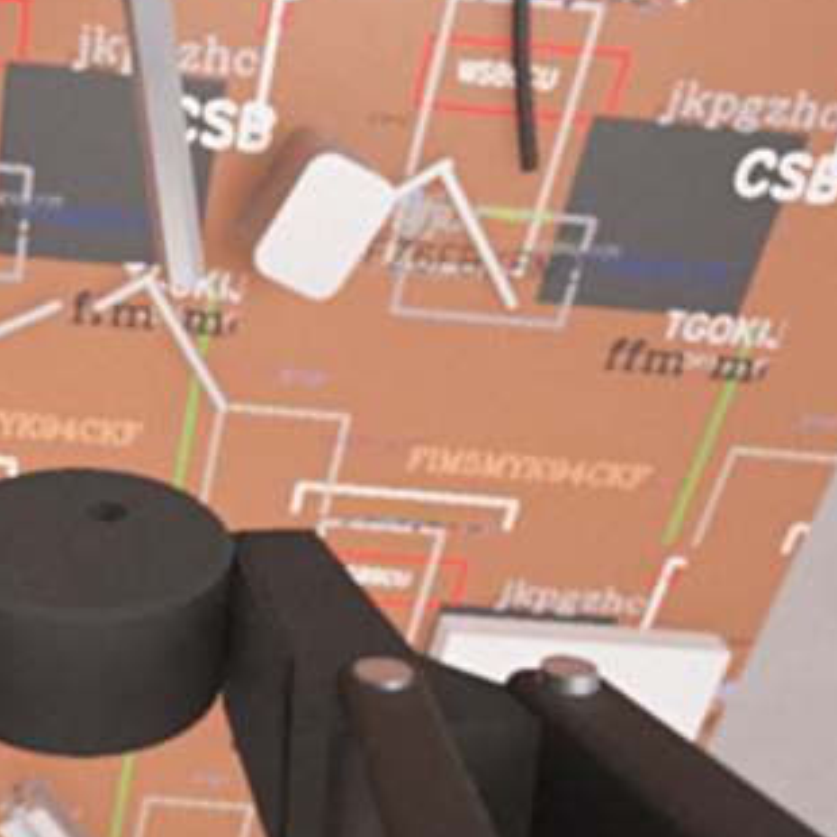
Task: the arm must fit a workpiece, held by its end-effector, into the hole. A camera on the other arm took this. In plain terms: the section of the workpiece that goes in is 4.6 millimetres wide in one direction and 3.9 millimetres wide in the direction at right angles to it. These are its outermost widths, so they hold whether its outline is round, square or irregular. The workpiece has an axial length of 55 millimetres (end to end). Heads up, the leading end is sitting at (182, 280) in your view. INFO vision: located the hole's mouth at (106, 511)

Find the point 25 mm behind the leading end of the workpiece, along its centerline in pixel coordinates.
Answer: (151, 39)
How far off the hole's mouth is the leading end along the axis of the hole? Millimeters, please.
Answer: 27.0 mm
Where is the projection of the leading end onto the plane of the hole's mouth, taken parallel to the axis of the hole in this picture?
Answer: (171, 505)
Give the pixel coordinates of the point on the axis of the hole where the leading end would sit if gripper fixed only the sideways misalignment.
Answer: (111, 285)
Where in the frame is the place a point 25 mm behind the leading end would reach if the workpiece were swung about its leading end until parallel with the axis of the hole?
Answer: (195, 30)
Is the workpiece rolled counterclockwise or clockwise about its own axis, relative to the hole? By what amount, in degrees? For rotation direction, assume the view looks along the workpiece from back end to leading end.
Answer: Unclear from this view: somewhere between 3 deg clockwise and 27 deg counterclockwise. I'd look again from closer, or from another side.
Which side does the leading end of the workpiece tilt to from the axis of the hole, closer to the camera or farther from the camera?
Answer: Farther
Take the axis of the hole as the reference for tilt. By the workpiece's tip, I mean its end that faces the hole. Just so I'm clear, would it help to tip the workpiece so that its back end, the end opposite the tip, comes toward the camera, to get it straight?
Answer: No
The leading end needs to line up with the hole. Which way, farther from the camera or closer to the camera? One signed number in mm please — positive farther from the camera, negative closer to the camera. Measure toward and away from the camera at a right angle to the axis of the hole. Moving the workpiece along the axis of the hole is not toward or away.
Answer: -1.9
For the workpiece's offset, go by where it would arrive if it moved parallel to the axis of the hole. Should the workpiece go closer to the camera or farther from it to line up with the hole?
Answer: Closer
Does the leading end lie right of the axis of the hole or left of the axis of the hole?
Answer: Right
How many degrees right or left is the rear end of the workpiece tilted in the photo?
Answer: 10° left.
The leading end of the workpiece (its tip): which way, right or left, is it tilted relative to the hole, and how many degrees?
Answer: Right, 10°
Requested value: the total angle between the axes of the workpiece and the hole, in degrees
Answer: 11 deg
